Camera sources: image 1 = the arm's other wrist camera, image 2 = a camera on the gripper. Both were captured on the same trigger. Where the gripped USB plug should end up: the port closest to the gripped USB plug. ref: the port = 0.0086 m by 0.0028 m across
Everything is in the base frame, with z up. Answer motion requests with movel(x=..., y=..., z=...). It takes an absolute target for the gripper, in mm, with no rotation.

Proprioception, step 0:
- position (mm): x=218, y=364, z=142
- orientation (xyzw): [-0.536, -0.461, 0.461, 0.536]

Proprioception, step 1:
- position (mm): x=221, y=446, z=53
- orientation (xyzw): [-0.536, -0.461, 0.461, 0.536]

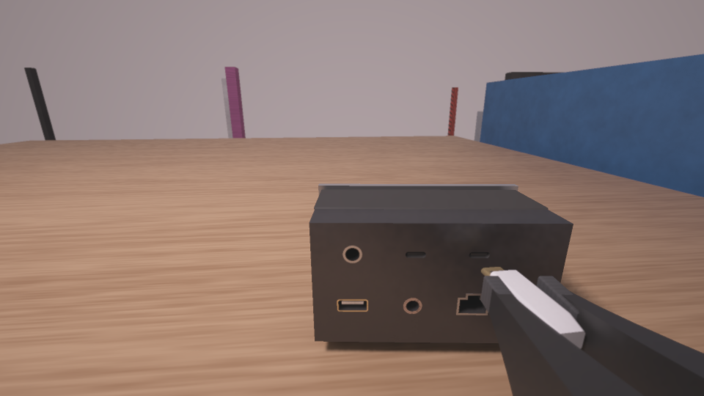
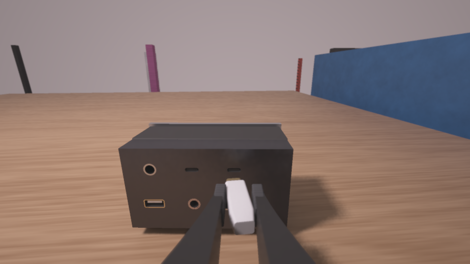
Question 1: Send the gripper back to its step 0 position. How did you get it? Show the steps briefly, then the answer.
Now at x=221, y=446, z=53
Move by x=-3, y=-82, z=89
x: 221 - 3 = 218
y: 446 - 82 = 364
z: 53 + 89 = 142
So: movel(x=218, y=364, z=142)
